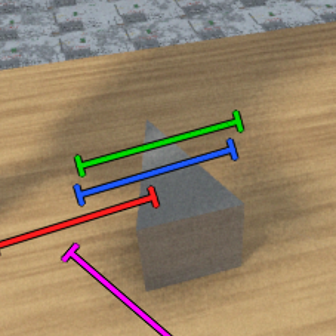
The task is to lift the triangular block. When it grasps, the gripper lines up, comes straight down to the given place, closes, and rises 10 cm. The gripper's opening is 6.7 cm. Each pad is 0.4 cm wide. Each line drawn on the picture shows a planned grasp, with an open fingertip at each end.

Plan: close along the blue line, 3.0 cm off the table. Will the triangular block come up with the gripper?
Yes.
